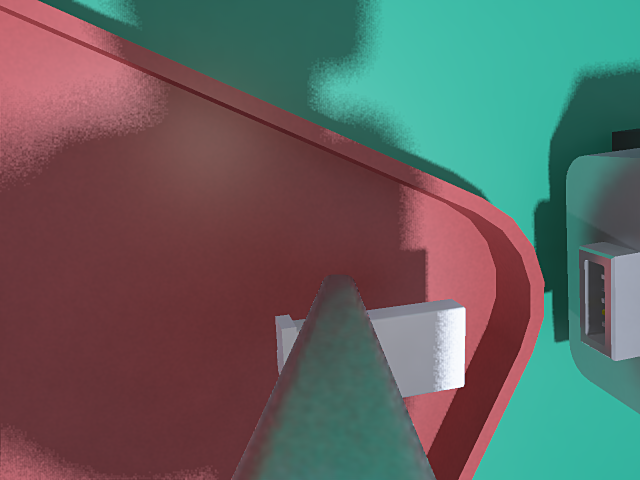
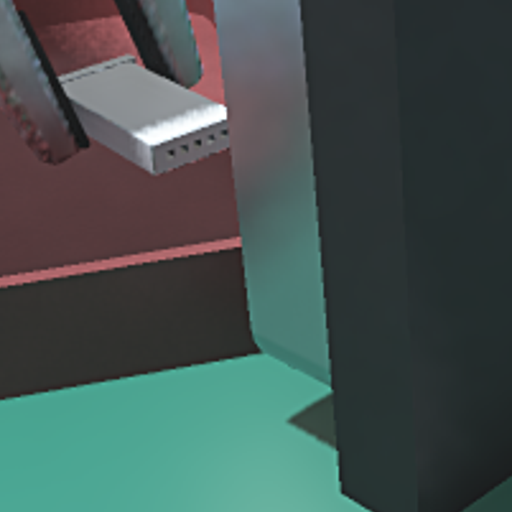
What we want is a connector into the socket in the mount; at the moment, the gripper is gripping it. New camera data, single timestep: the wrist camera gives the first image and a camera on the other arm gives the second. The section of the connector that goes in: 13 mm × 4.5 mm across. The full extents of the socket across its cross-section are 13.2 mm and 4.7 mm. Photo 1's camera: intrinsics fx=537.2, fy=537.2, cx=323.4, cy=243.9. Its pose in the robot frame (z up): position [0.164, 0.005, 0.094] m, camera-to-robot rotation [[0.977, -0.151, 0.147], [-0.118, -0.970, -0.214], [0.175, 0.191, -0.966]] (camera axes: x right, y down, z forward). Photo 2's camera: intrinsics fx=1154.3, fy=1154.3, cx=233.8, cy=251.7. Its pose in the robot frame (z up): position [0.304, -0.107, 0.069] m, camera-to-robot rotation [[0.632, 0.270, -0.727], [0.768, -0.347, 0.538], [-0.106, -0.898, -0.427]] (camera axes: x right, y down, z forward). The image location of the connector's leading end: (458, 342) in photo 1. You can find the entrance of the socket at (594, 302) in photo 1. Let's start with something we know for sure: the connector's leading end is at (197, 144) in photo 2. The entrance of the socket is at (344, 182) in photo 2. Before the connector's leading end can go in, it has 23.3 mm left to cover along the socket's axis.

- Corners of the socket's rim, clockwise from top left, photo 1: (584, 259), (604, 266), (605, 346), (585, 335)
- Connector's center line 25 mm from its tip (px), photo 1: (300, 367)
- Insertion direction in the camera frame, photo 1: [0.98, -0.15, 0.15]
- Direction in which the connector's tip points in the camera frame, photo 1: [0.97, -0.10, 0.24]
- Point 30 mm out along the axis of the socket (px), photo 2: (180, 129)
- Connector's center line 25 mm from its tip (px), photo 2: (96, 90)
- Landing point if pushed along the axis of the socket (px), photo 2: (328, 187)
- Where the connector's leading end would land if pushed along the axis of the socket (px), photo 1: (595, 316)

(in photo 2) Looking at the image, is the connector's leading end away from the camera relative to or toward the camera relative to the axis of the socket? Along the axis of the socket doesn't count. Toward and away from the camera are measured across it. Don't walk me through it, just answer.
Toward

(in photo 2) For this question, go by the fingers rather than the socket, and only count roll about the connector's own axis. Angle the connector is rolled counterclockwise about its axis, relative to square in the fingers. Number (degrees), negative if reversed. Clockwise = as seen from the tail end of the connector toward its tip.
11

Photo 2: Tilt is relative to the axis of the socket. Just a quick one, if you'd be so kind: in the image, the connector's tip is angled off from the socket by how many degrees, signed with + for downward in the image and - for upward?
+6°

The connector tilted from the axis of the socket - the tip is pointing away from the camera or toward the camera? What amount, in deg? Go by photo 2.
Toward, 1 degree

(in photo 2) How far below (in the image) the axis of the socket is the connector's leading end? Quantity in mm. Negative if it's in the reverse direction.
1.1

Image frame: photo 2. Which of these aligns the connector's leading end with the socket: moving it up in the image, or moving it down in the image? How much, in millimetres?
Up, 1.1 mm
